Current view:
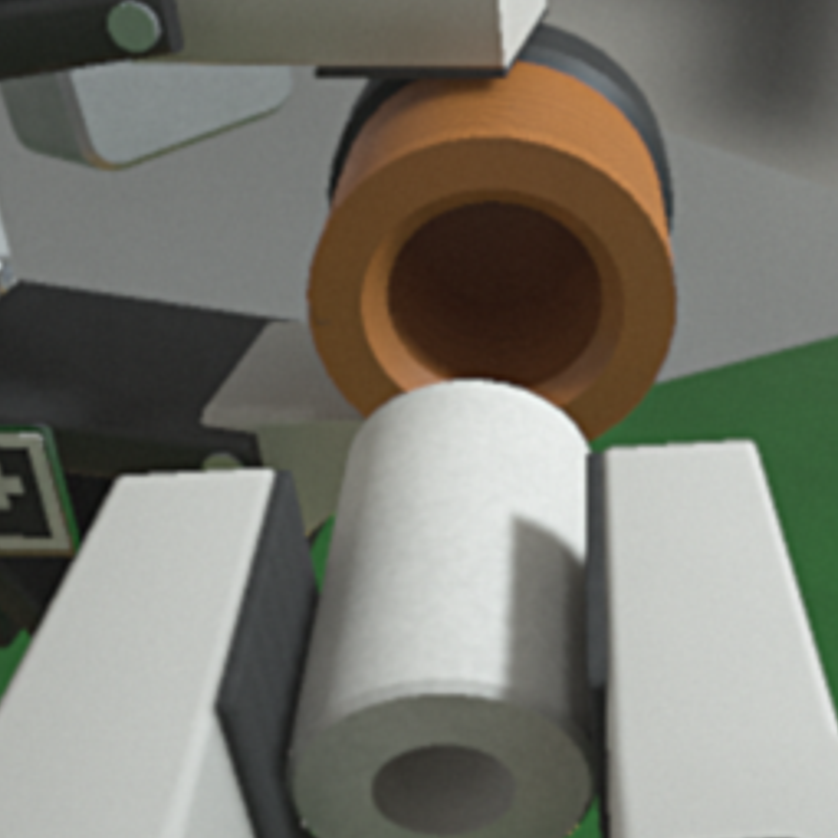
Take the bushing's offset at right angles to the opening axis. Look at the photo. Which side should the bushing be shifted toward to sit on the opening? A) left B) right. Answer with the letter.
B
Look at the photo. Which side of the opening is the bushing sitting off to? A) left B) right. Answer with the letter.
A
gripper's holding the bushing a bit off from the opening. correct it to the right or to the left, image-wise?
to the right
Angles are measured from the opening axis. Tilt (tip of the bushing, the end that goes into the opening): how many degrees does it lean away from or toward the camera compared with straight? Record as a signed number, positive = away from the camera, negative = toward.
-8°
